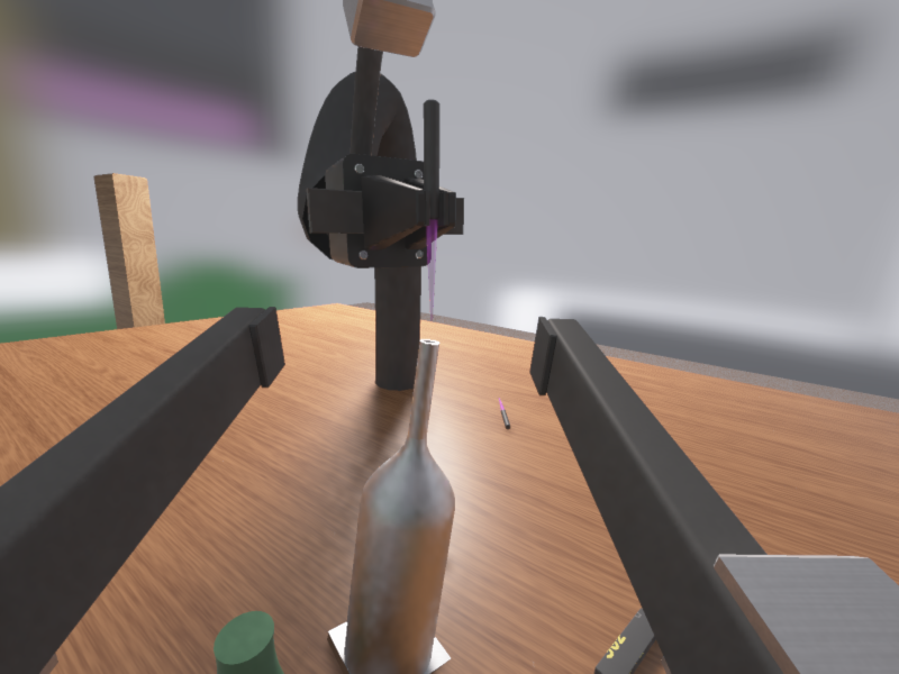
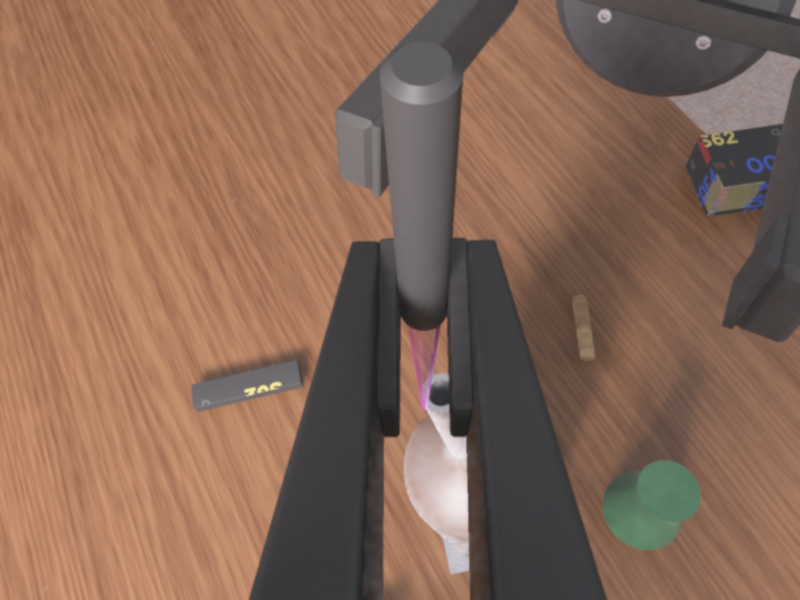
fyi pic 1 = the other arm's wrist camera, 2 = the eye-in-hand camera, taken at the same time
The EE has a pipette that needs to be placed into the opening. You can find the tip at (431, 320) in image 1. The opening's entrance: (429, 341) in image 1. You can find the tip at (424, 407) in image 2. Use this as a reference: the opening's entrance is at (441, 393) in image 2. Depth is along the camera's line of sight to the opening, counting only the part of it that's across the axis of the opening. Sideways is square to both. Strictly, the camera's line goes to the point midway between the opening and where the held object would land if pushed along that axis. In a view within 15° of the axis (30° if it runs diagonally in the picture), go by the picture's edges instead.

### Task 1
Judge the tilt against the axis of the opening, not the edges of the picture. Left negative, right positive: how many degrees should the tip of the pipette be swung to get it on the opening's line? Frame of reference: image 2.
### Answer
8°
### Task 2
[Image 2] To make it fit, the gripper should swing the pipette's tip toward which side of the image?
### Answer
Right
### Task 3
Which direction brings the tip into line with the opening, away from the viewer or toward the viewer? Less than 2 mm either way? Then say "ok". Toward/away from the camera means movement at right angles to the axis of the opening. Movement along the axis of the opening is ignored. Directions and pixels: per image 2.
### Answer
away
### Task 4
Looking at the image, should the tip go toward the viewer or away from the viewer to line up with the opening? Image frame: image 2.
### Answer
away
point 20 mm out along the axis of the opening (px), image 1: (435, 299)
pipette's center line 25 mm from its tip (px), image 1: (431, 267)
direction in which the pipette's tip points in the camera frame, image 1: [-0.01, 0.96, 0.26]
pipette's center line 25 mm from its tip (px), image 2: (424, 364)
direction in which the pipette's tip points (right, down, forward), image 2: [0.04, 0.45, 0.89]
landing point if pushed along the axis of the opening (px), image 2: (431, 419)
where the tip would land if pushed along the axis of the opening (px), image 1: (429, 339)
